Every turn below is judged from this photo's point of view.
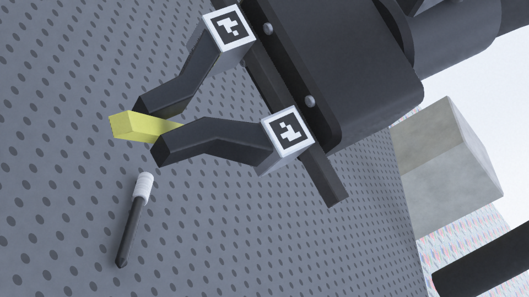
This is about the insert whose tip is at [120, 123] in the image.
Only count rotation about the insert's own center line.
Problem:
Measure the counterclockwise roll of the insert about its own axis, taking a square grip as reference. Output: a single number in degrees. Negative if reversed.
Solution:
-13.5
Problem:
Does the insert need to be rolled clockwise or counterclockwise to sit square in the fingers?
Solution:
counterclockwise
